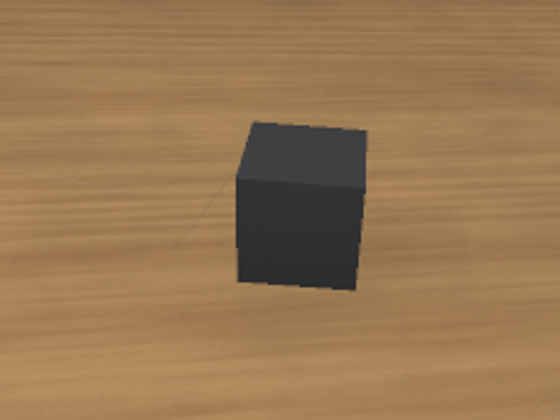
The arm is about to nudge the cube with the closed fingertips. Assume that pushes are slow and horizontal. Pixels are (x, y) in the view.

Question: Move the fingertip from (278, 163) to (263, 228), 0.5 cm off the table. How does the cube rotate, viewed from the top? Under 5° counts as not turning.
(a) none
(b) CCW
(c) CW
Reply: b
